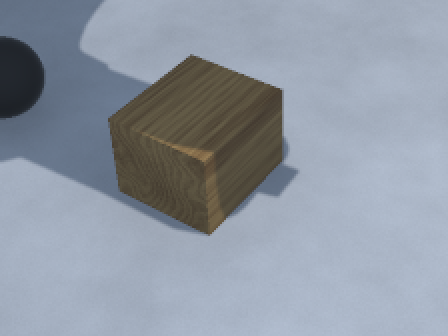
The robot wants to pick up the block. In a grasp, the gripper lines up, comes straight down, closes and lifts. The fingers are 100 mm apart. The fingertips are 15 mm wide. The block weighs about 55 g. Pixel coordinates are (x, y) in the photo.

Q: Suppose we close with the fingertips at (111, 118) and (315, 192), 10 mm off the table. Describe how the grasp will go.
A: It's held firmly, and lifts cleanly.
